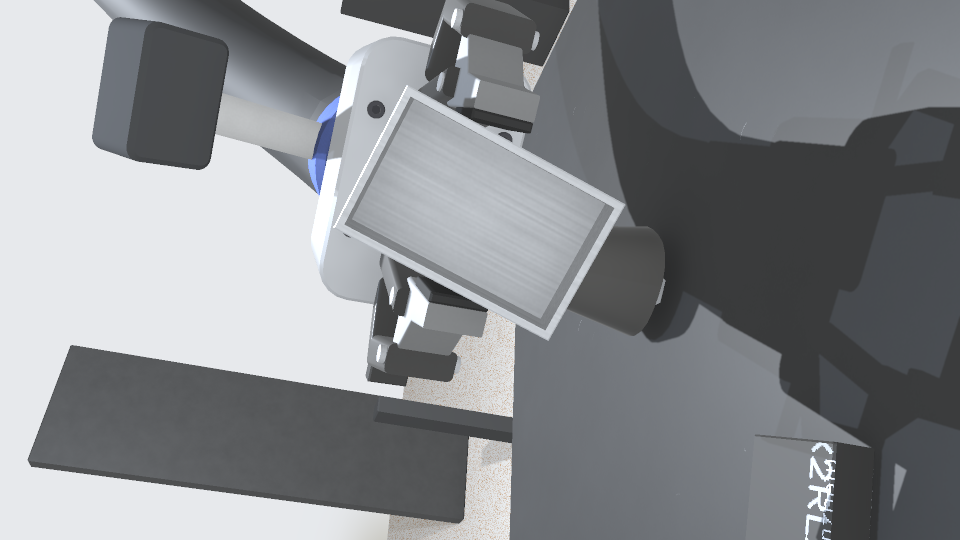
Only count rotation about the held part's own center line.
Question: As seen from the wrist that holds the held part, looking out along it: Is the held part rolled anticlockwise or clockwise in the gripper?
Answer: anticlockwise
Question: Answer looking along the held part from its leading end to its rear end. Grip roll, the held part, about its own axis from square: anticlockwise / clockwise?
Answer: clockwise
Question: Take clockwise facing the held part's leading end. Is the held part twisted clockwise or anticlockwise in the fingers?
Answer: clockwise
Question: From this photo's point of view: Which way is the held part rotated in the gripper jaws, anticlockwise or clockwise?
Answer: clockwise
